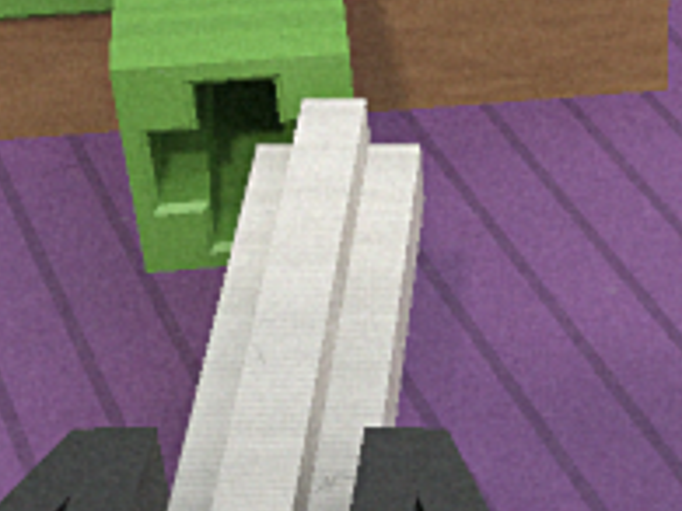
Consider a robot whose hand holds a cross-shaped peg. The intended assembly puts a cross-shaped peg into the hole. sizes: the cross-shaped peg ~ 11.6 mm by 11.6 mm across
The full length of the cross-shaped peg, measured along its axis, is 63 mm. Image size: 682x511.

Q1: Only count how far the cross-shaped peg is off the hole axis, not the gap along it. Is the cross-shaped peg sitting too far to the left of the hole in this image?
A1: No

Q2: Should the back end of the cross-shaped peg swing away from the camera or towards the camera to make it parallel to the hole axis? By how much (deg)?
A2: Towards, 1 degree

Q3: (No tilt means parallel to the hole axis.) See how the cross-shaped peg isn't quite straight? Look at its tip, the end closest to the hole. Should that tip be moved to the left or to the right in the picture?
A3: Left
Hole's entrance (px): (244, 166)
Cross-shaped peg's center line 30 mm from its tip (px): (293, 429)
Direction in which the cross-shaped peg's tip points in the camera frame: [0.00, -0.68, 0.73]
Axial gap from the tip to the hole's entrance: 2 mm
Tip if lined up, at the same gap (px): (245, 179)
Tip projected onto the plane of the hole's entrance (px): (340, 159)
